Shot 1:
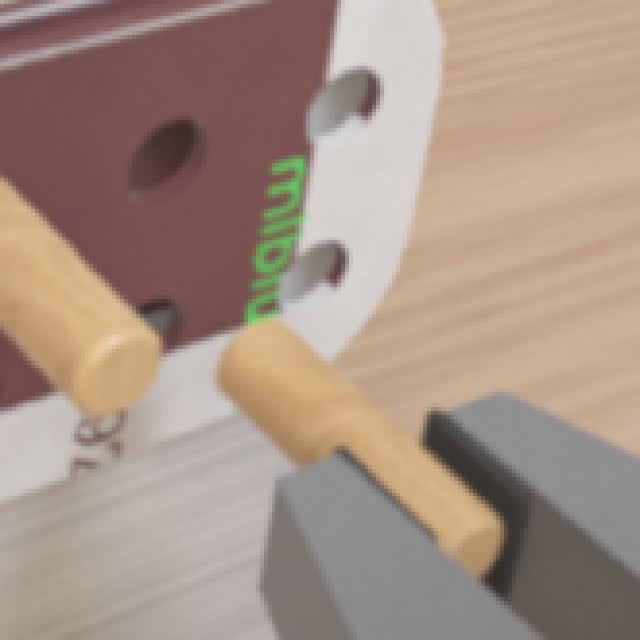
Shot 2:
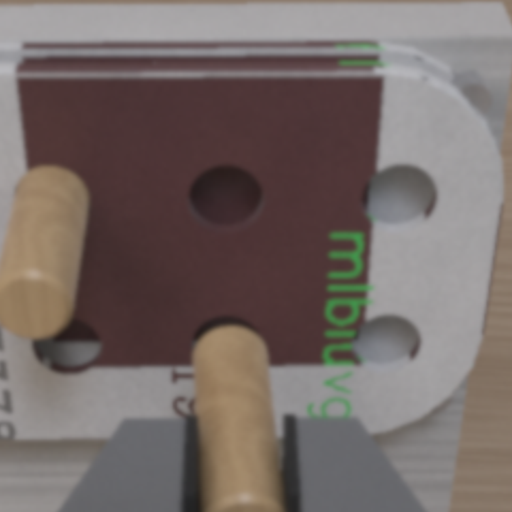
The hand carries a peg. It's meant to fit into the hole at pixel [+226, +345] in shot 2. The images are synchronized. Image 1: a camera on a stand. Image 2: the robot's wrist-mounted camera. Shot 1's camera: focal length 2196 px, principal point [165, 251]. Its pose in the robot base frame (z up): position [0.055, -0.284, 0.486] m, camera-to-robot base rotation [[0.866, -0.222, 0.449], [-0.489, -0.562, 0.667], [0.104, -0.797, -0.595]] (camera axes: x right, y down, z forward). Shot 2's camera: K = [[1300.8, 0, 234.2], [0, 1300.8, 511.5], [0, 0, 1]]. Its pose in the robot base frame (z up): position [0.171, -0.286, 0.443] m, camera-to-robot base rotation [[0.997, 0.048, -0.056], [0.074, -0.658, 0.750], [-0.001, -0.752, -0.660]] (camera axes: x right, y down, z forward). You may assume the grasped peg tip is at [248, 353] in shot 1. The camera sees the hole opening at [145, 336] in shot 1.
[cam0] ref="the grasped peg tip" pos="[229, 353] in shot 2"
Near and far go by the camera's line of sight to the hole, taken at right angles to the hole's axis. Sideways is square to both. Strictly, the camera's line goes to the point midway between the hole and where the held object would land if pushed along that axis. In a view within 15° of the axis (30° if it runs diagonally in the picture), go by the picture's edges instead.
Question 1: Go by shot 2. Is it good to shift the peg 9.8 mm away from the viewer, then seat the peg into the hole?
Not yet. Tilt the peg's rear end 2 deg to the left and 2 deg toward the viewer, pivoting on its tip. Then make that move, and push it straight in.

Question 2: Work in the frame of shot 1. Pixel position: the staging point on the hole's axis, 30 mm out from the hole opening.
[312, 506]

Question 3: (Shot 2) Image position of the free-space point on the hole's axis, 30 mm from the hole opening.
[228, 477]

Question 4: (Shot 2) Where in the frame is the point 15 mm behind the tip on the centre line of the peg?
[236, 427]

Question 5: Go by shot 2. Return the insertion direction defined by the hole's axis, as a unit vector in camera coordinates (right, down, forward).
[-0.01, -0.66, 0.75]

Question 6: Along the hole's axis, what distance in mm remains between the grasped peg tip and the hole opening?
16.6 mm

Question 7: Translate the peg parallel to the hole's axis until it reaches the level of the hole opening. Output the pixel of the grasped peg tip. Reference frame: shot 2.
[228, 286]

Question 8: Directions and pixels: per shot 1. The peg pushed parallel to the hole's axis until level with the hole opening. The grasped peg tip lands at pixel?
[157, 264]
